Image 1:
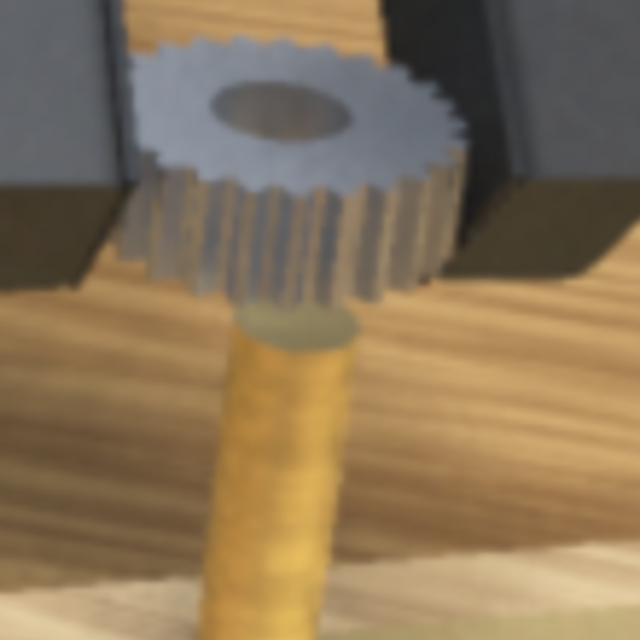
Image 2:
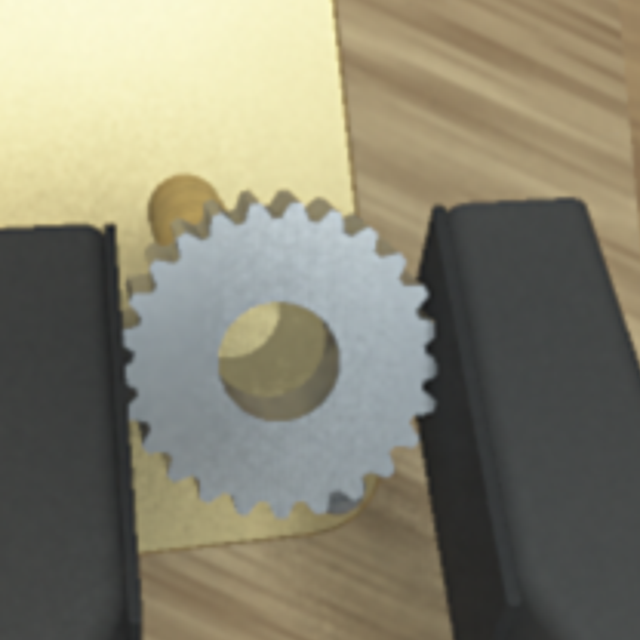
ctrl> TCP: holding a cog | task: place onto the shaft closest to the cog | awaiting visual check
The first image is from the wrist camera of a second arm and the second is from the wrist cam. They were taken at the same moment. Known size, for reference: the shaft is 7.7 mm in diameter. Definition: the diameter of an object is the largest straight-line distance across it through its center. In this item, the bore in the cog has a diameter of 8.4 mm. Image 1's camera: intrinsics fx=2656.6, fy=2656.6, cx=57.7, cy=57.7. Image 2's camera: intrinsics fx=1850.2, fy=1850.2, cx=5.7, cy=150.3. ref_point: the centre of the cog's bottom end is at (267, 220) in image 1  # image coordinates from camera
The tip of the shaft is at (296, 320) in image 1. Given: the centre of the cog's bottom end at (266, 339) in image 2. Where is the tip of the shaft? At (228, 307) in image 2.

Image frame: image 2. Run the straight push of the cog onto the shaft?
Not yet. Move the cog 2.2 mm to the left and 1.1 mm toward the top of the picture. Then slide it straight on.
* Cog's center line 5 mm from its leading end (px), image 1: (276, 145)
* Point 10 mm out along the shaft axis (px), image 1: (315, 172)
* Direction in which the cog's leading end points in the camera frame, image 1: [-0.07, 0.91, 0.40]
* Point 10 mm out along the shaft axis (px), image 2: (240, 335)
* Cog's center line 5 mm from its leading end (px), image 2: (275, 354)
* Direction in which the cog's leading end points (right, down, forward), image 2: [0.02, -0.11, 0.99]
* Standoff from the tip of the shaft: 6.2 mm
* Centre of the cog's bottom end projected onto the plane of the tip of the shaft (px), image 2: (257, 322)
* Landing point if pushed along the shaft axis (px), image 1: (256, 311)
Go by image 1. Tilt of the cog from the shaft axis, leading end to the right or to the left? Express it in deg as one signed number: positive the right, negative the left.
0
